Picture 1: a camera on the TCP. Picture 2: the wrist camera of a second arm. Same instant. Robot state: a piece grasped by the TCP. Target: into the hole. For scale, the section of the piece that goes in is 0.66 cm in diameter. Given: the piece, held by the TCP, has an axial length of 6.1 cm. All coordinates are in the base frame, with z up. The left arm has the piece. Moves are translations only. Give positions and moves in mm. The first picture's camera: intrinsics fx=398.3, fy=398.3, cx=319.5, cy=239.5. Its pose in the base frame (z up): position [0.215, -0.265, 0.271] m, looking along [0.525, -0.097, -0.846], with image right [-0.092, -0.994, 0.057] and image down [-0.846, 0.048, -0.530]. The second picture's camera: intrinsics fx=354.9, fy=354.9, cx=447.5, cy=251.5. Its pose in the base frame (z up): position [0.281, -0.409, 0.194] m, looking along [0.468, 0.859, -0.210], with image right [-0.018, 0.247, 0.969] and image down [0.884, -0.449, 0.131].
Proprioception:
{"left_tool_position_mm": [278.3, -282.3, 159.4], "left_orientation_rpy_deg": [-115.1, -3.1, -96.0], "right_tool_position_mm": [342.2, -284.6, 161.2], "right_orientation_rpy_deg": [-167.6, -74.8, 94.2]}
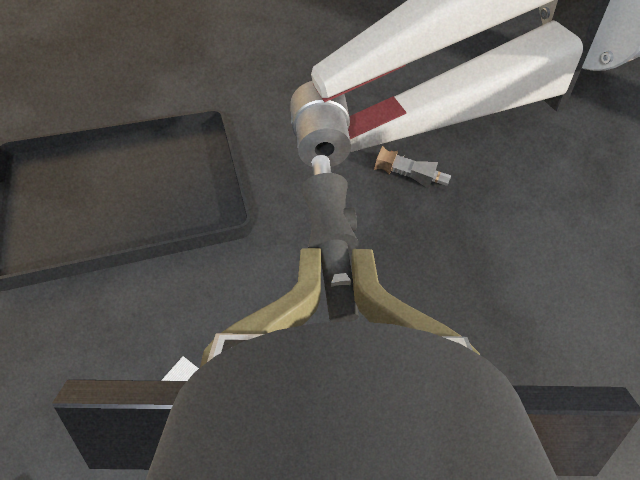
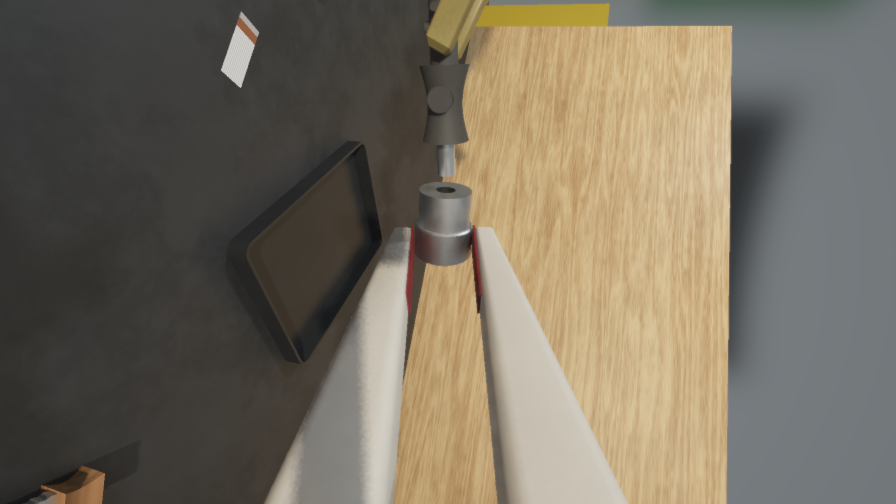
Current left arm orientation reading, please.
[-115.1, -3.1, -96.0]

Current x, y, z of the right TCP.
[342.2, -284.6, 161.2]

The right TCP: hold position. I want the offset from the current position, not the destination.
[0.0, 0.0, 0.0]

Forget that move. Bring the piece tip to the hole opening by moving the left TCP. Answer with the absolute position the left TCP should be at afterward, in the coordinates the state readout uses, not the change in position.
[283.7, -284.4, 159.7]
